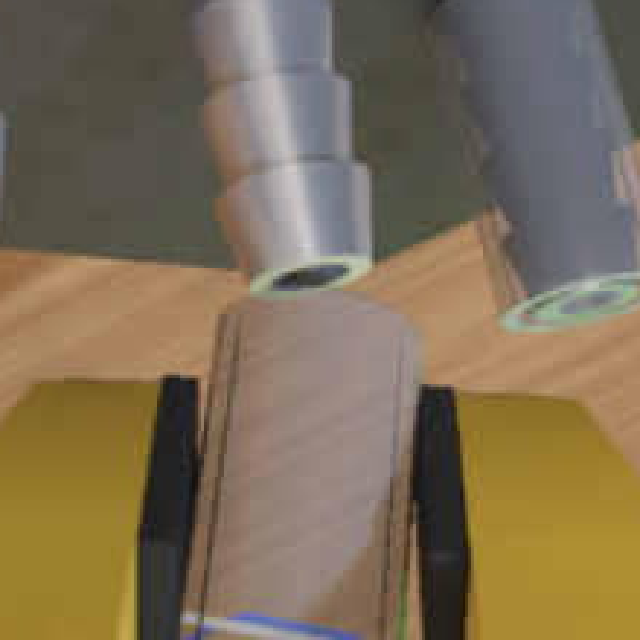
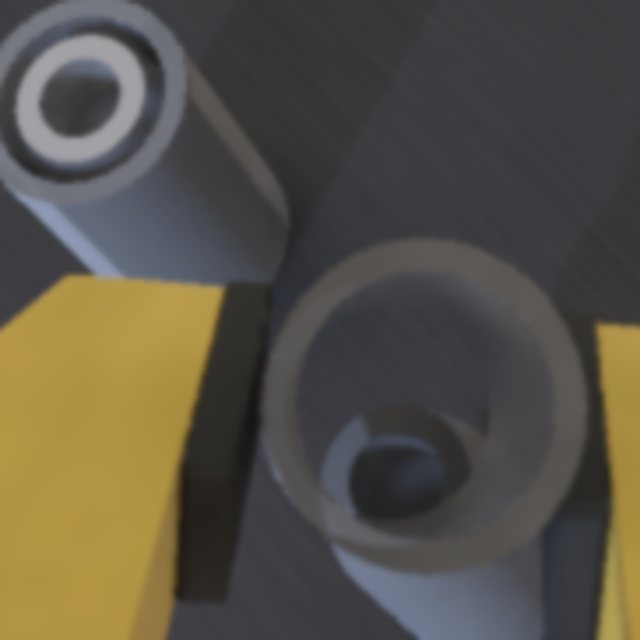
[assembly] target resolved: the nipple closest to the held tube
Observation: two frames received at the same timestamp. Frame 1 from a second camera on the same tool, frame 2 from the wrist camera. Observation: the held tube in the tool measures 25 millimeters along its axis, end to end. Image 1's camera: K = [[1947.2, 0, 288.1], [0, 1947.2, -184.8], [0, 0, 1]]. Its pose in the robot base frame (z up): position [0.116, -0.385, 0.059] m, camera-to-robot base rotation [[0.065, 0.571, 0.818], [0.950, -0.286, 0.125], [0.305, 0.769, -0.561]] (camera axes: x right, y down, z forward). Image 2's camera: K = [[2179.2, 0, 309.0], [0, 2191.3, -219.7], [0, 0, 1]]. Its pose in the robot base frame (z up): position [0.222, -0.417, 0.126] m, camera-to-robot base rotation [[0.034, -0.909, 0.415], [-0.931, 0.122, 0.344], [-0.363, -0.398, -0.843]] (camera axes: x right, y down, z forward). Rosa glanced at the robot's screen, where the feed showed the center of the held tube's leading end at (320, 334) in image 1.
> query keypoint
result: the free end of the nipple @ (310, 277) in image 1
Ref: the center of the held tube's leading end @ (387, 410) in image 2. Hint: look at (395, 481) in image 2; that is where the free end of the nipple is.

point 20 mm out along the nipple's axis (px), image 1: (377, 599)
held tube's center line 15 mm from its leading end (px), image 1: (297, 561)
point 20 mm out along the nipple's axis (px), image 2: (303, 375)
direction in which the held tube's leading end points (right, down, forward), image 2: [-0.03, 0.29, 0.96]
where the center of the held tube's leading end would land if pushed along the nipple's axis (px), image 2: (399, 425)
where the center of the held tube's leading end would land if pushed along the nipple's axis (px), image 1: (310, 289)
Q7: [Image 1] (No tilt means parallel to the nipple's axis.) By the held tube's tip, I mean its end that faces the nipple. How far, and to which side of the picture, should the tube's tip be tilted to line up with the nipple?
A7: 16° to the left
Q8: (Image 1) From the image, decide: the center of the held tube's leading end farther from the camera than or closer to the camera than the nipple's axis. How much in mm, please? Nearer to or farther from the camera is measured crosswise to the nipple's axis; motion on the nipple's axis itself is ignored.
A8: farther, 2.9 mm
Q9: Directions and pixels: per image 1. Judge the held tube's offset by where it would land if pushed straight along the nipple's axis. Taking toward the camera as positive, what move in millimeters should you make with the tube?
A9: 2.9 mm
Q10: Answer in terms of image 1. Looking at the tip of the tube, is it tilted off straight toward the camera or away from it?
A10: Away
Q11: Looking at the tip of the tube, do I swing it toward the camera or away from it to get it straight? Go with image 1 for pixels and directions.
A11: Toward
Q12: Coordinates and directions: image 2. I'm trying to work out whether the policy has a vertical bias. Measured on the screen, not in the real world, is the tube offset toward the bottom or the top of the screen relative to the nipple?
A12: Top
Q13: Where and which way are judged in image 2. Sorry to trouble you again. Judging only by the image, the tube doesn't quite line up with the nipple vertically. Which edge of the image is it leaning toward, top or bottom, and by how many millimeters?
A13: Top, 2.9 mm
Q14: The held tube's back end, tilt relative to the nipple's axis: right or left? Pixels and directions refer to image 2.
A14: right
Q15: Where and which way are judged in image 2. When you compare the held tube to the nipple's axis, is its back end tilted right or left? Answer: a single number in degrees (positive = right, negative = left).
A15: 15
